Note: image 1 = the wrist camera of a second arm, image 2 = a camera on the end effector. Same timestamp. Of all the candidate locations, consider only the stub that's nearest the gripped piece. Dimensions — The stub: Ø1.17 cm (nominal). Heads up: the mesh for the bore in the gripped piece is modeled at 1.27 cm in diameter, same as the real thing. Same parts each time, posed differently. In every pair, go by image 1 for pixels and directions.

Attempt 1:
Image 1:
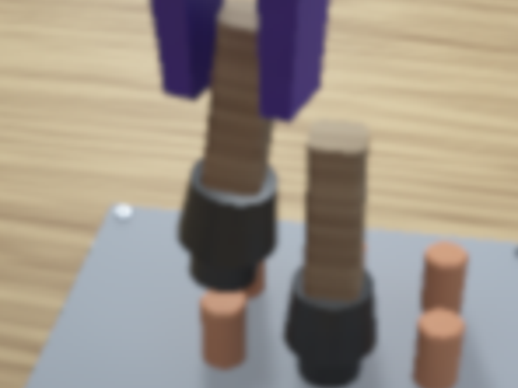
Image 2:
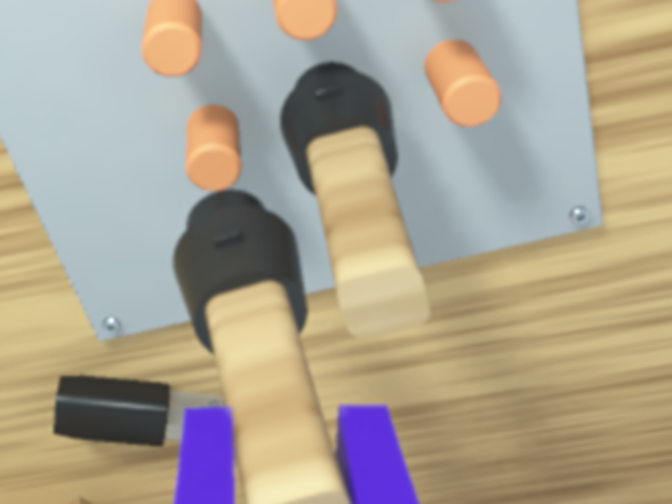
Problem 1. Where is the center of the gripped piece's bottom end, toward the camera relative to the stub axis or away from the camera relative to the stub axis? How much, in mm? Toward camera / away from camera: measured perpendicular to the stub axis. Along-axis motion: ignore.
toward, 4.9 mm

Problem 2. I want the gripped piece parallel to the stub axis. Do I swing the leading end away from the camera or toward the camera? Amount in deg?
toward, 3°
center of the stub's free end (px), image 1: (223, 300)
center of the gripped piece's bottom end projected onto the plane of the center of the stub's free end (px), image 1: (223, 313)
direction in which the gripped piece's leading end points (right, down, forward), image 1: [-0.06, 0.78, 0.62]

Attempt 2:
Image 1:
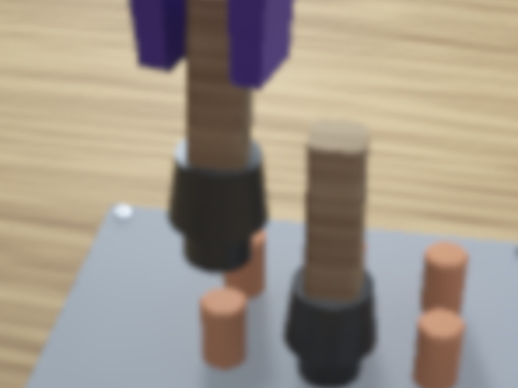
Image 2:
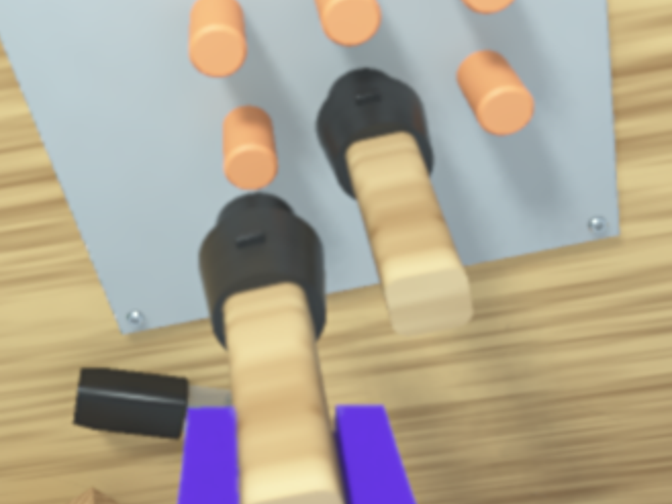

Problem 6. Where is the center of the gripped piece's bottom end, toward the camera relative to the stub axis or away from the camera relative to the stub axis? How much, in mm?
toward, 2.7 mm

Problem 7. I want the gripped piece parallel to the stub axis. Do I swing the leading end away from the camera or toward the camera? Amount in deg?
away, 1°
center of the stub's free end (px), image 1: (223, 300)
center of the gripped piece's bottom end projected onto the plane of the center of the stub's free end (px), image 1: (219, 307)
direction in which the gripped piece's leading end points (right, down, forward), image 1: [0.01, 0.82, 0.57]
